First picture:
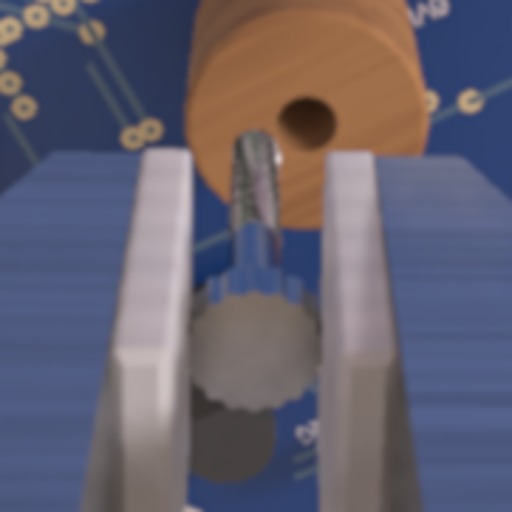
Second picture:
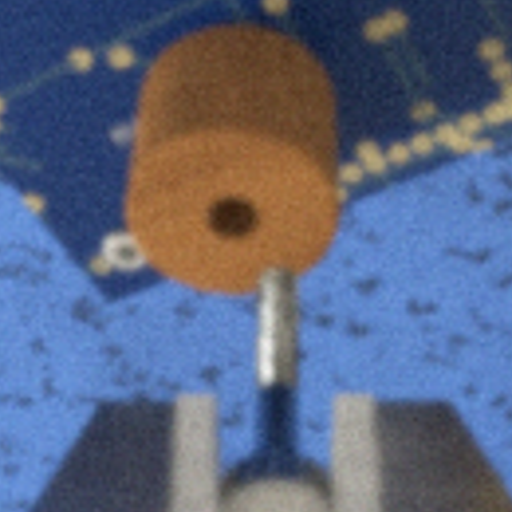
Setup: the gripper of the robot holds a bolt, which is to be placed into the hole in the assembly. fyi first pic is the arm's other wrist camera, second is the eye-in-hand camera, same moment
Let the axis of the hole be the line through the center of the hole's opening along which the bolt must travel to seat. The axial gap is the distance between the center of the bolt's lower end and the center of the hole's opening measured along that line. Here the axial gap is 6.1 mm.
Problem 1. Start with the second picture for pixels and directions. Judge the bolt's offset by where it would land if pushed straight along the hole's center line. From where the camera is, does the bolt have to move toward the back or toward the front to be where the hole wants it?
front

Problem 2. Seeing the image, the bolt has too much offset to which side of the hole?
The right

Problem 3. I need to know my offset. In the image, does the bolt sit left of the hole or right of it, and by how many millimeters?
Right of it, 3 mm

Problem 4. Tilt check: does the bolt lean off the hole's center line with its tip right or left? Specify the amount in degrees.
0 deg

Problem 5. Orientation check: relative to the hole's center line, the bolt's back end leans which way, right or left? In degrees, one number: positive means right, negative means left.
0
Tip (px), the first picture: (255, 148)
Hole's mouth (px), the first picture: (307, 124)
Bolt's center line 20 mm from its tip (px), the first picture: (254, 324)
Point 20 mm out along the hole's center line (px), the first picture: (314, 278)
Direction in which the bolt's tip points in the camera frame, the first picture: [-0.03, -0.35, 0.94]
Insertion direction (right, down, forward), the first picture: [-0.03, -0.33, 0.94]
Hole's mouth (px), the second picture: (233, 217)
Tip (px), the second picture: (278, 281)
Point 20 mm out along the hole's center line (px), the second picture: (226, 408)
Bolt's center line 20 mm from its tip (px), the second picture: (276, 487)
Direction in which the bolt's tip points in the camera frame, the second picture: [0.01, -0.70, 0.71]
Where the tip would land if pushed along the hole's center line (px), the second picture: (278, 229)
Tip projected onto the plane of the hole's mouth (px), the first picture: (255, 108)
